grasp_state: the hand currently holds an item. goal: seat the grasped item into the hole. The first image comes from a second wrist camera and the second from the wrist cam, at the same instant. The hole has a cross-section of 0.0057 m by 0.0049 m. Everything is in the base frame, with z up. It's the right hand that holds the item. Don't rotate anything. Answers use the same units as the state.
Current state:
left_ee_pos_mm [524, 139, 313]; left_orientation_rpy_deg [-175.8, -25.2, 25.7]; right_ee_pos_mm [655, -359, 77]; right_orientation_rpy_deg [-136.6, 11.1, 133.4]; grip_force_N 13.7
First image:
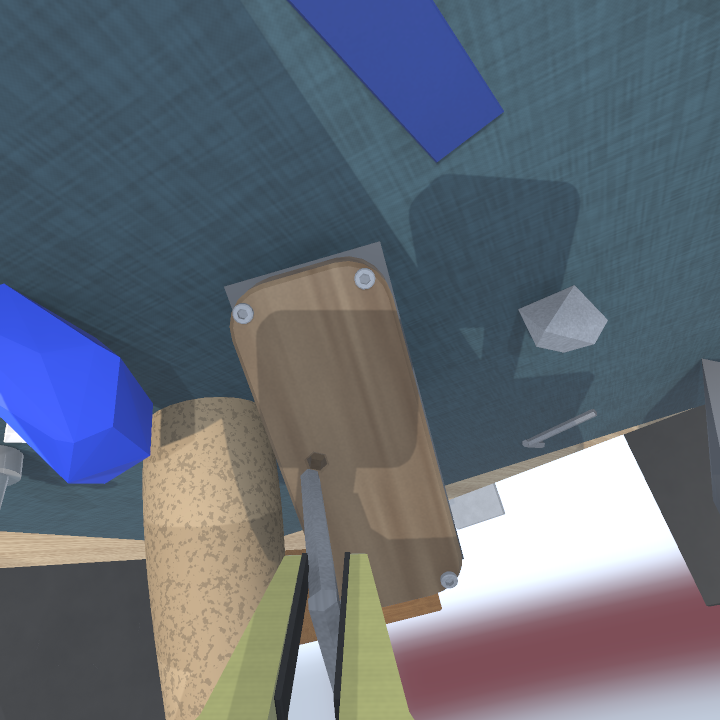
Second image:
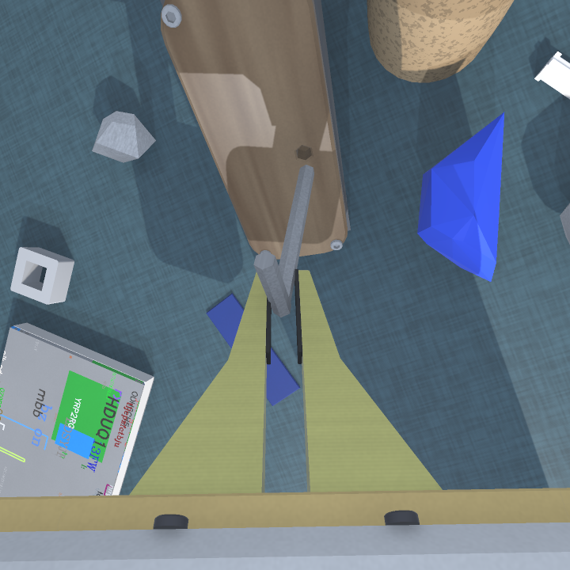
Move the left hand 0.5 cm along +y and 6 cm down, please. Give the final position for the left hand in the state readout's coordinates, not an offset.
[524, 144, 253]
